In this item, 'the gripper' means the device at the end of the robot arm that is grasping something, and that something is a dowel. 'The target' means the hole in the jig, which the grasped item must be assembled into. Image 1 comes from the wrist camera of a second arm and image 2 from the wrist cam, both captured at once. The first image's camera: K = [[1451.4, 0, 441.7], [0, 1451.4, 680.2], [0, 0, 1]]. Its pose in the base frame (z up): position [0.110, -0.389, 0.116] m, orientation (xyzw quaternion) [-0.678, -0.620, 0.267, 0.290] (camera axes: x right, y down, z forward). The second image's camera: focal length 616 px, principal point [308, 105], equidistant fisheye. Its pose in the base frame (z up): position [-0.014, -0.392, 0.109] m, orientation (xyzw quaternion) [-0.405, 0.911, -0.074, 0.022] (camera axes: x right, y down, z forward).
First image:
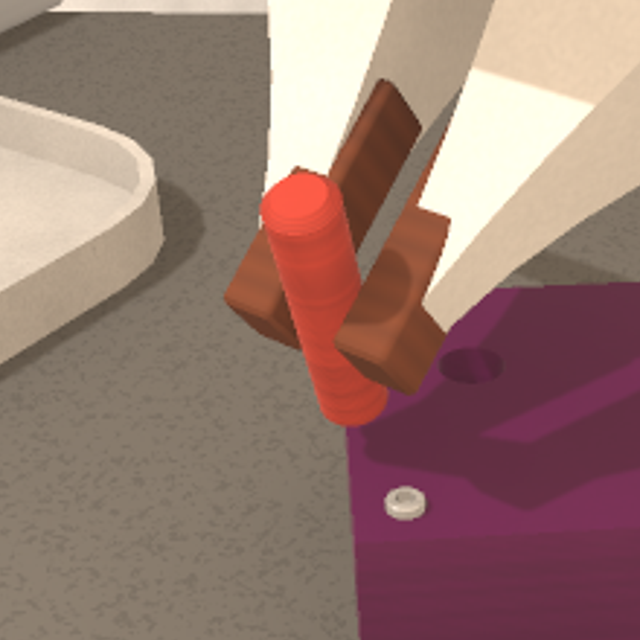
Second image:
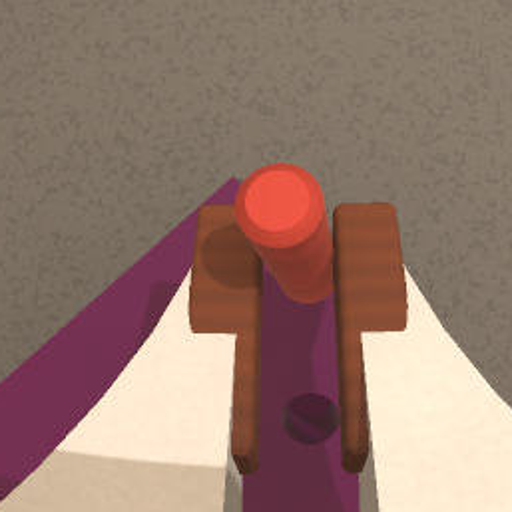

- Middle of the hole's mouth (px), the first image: [471, 365]
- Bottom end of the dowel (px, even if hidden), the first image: [355, 404]
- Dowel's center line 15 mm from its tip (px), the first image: [329, 308]
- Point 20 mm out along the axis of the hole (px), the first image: [473, 203]
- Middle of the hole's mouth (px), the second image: [310, 419]
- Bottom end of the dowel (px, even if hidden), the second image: [309, 276]
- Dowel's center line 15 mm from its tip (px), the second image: [296, 246]
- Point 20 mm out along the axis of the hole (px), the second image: [314, 480]
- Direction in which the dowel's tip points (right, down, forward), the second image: [0.09, 0.47, 0.88]
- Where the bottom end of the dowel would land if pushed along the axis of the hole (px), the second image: [308, 271]
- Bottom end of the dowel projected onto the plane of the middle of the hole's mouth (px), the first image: [357, 449]
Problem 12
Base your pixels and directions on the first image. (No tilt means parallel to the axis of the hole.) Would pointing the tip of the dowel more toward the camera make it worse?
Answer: No
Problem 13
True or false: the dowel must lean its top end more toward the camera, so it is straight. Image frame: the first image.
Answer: False
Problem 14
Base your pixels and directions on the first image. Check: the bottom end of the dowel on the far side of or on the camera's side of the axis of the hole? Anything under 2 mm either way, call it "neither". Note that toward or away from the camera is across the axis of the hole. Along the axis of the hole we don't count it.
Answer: Camera's side
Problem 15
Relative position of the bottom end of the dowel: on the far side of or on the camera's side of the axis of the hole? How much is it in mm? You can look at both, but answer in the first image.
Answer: 17.0 mm to the camera's side
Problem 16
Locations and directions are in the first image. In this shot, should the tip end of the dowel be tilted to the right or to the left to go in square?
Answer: It should be tilted to the left.
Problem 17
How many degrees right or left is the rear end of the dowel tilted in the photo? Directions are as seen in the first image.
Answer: 7° left.
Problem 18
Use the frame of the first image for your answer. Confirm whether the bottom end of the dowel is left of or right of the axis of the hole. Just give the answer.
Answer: Left
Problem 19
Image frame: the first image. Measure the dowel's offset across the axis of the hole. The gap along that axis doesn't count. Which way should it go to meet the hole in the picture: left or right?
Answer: Right
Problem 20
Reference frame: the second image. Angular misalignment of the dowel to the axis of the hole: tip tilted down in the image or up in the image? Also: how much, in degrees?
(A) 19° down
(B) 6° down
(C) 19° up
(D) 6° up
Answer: A
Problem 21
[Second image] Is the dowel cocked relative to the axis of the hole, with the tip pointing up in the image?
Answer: No
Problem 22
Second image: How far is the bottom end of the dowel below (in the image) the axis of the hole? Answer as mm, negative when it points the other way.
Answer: -21.4
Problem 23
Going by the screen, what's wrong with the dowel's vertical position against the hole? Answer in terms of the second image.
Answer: It's high
